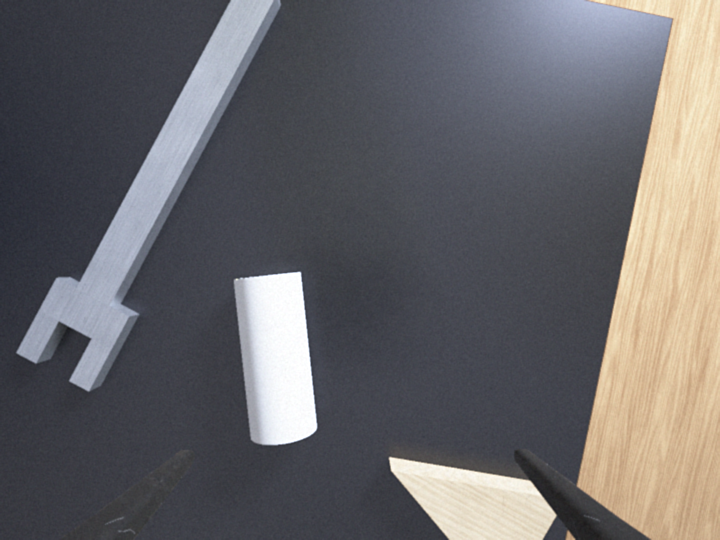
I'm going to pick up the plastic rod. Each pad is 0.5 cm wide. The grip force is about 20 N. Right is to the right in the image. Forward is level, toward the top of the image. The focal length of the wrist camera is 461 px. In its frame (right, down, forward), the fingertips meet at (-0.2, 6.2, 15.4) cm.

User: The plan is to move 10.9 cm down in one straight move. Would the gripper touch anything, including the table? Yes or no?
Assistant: No
